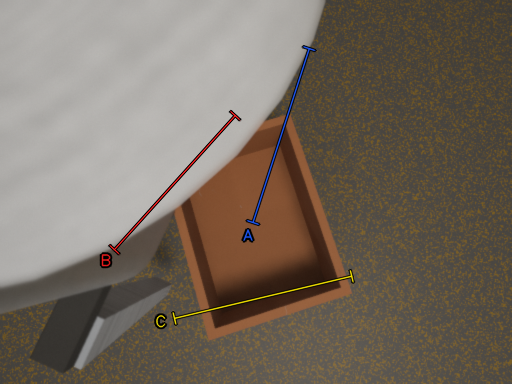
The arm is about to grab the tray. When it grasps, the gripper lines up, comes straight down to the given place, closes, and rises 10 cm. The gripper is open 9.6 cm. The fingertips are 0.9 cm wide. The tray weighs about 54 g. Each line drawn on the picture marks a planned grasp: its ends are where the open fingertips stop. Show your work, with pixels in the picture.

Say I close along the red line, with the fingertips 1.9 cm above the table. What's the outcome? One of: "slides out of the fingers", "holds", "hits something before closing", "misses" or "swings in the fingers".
Open fingertips: [114, 249] and [235, 115]
Way in: clear.
The fingers overlap it by 1.9 cm from their tips.
They meet a corner or a slope.
That's too steep for friction to hold.
Answer: slides out of the fingers
